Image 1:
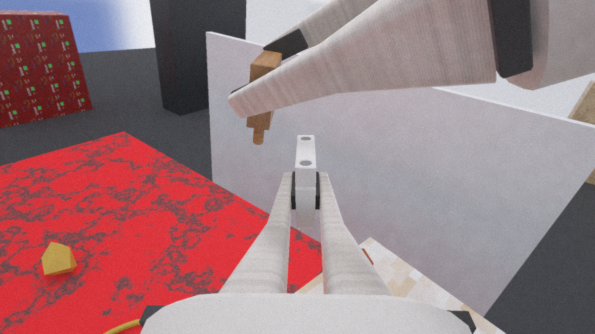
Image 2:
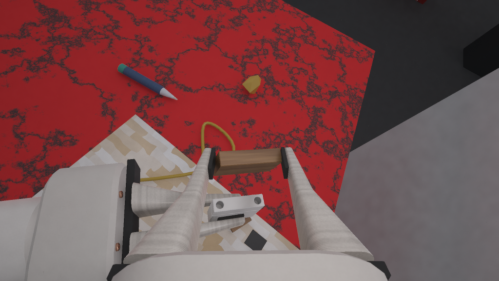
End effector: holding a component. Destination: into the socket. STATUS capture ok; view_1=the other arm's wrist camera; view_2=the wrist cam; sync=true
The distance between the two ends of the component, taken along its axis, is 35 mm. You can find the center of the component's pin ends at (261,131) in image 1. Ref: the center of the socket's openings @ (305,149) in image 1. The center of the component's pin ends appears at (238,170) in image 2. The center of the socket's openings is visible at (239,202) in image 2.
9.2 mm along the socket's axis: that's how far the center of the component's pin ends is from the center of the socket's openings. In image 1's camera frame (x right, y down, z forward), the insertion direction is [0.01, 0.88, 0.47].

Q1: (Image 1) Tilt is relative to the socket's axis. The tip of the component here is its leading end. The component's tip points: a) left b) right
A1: a
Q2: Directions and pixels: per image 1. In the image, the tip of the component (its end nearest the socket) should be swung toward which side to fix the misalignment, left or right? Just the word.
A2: right
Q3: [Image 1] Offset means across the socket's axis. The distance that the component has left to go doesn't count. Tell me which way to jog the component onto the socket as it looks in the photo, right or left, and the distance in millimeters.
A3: Right, 21.4 millimeters
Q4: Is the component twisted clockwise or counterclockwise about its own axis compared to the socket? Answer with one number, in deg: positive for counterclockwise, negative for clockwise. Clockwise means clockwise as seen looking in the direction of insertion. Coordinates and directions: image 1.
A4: 1
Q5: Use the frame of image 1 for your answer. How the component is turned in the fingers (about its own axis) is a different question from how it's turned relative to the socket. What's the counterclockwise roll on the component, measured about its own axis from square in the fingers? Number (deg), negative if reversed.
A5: 8
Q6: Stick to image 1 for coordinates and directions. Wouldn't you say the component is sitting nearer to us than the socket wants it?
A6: No
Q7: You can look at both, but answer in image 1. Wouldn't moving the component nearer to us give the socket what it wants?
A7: Yes
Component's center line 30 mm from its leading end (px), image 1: (267,68)
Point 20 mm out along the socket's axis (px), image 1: (305,110)
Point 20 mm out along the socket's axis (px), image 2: (246,193)
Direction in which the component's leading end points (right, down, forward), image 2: [-0.29, 0.36, 0.89]
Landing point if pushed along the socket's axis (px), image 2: (235,175)
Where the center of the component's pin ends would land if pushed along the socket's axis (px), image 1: (263,148)
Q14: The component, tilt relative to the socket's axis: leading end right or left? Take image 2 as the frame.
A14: Left
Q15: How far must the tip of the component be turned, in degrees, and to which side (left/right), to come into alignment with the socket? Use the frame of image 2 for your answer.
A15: 2 degrees, right
